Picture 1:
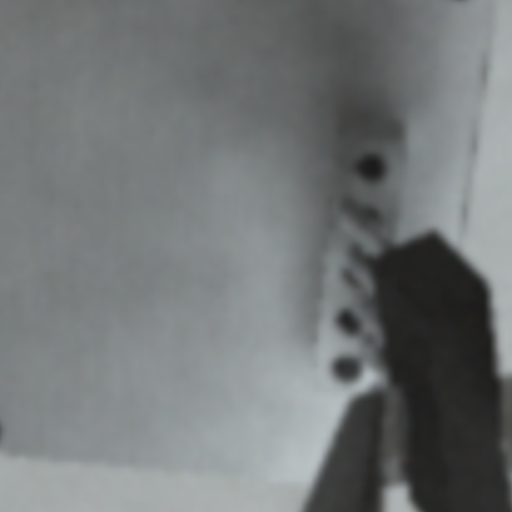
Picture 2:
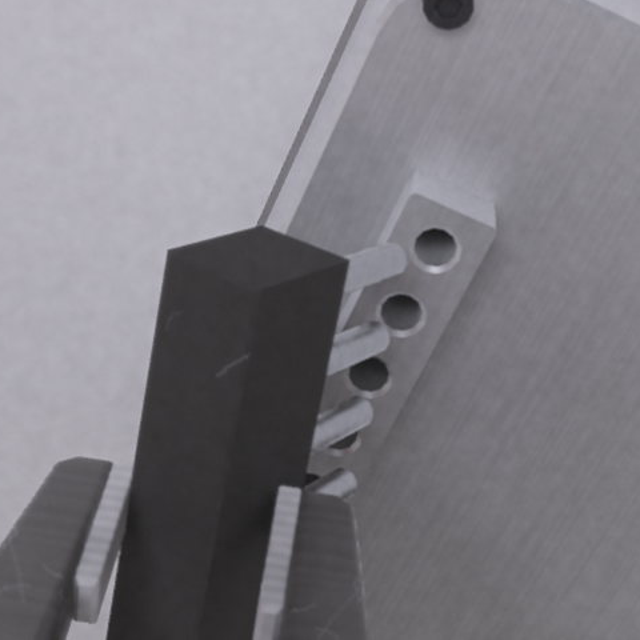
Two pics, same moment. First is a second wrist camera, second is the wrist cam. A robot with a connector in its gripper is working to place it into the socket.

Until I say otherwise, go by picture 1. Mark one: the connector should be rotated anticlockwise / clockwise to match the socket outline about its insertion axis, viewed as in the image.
clockwise

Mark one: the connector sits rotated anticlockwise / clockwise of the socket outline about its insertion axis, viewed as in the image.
anticlockwise

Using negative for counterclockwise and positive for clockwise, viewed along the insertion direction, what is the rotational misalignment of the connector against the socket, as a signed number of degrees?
-15°

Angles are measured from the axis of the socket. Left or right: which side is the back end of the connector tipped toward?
Right

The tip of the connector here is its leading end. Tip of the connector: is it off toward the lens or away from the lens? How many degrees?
Toward the lens, 2°

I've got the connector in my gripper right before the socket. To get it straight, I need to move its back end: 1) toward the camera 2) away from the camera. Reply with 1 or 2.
1
